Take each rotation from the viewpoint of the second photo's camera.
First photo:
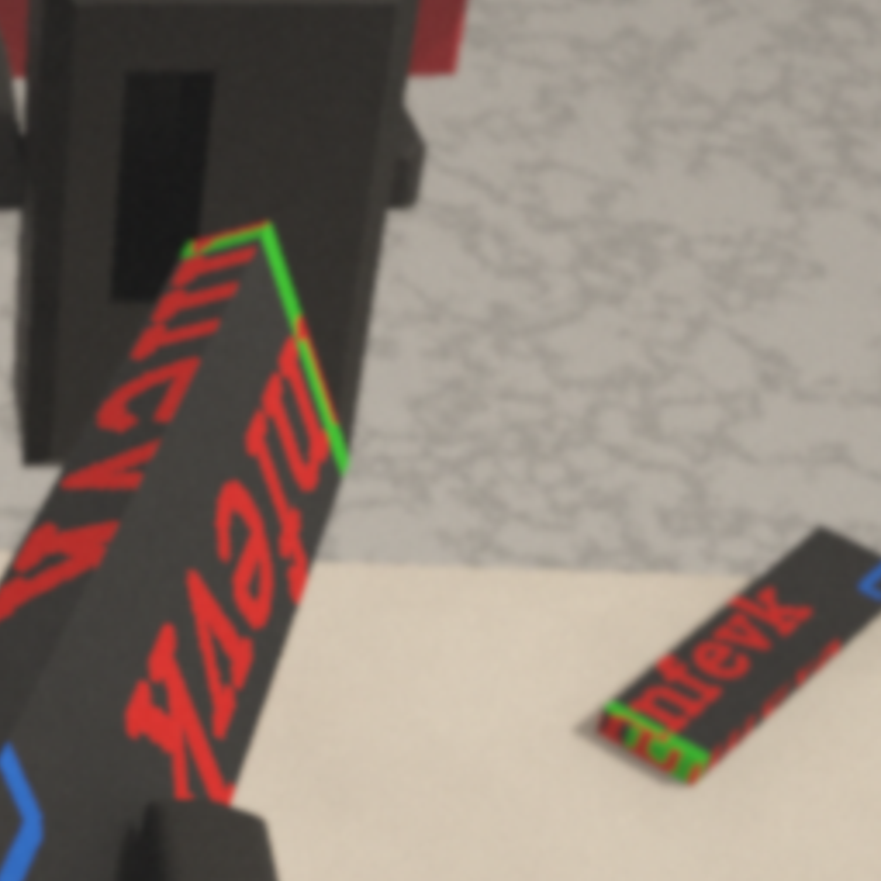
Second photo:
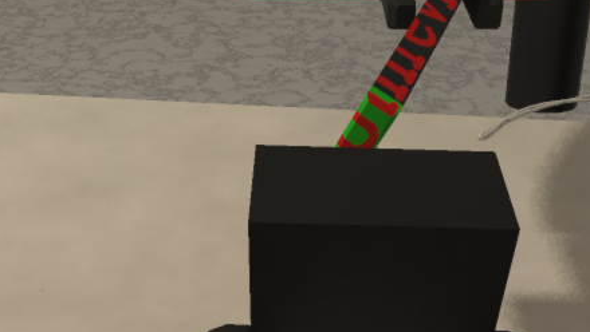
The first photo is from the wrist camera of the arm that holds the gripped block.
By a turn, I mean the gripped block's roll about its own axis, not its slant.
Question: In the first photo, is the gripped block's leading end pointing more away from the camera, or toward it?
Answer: away
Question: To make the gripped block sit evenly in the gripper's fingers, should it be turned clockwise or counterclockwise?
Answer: counterclockwise
